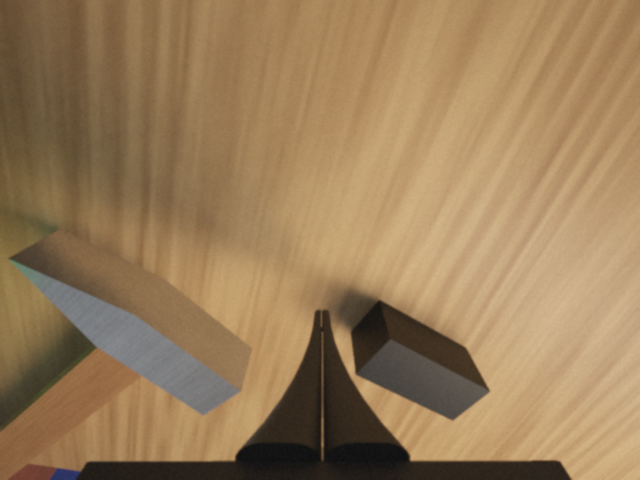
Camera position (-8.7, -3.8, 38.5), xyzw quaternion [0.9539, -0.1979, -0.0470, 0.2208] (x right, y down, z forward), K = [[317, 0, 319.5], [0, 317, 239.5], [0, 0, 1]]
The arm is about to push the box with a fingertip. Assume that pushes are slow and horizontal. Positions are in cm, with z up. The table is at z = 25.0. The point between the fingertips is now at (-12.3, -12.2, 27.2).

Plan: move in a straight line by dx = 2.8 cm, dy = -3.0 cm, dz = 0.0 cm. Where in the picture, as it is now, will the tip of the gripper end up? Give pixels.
(402, 339)

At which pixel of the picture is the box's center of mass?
(416, 359)

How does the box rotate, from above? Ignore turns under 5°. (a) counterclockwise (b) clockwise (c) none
b
